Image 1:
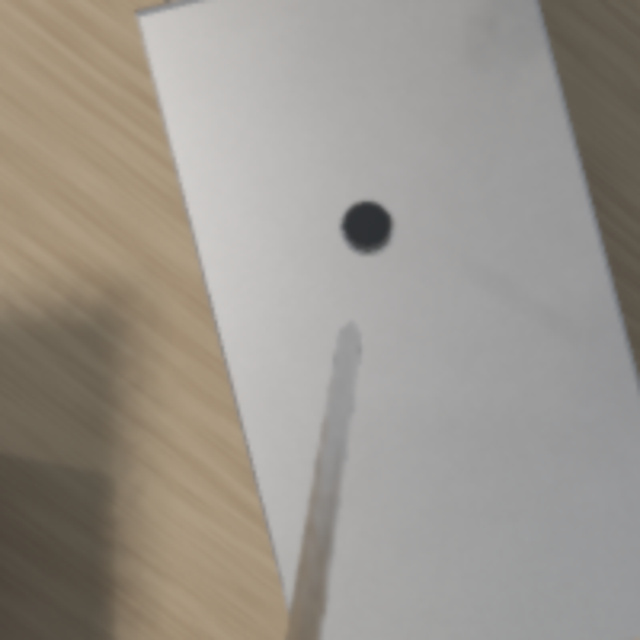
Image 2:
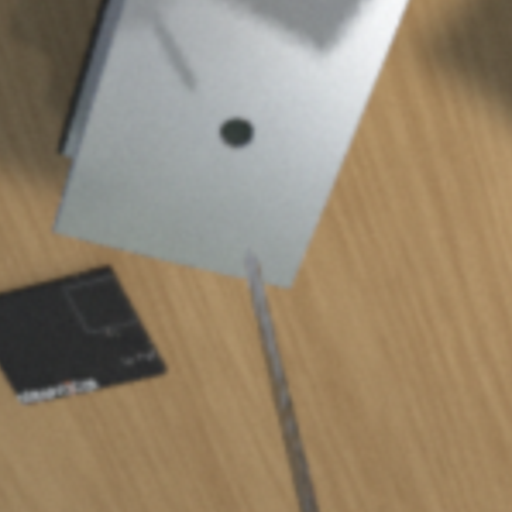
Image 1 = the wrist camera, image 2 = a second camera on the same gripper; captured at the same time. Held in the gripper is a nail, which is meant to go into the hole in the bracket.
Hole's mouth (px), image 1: x=367, y=228
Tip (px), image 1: x=352, y=321
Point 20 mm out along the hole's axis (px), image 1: x=375, y=332
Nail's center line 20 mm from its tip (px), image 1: x=330, y=467
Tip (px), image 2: x=248, y=249
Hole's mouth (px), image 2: x=236, y=133
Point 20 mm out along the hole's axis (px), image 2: x=244, y=212
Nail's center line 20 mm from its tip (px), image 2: x=273, y=358
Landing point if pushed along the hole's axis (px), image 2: x=238, y=153
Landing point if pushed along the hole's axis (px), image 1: x=347, y=200

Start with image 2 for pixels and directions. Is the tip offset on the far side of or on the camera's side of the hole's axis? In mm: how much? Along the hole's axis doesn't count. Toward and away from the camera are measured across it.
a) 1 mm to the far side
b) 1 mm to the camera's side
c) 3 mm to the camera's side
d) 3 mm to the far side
d

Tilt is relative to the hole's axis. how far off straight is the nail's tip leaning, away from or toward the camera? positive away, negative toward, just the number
-3°

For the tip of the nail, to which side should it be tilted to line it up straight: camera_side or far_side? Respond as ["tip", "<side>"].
["tip", "far_side"]

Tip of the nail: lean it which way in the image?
Right

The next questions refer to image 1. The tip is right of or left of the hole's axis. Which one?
Left

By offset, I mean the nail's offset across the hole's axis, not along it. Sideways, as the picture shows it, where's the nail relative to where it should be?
Too far left
